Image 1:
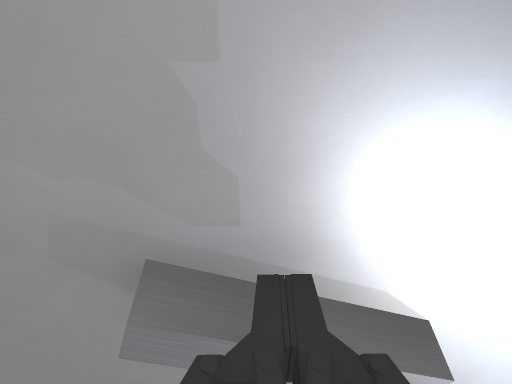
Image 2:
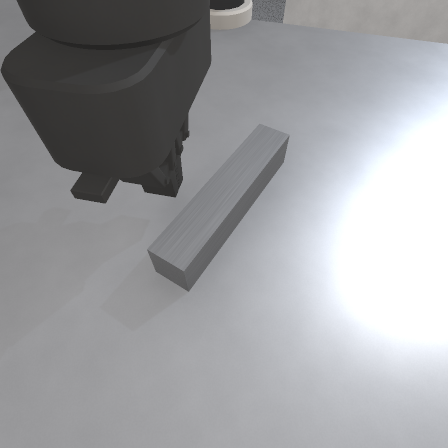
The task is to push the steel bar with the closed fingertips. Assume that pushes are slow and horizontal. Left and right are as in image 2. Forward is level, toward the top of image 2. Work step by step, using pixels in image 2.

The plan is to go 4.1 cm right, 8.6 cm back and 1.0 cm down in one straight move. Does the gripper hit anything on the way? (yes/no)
Path of the gripper's tip: [164, 185] to [221, 307]
Height above the table: 2.4 cm to 1.4 cm
After 1.6 cm, a finger hits the steel bar at [182, 211].
Answer: yes
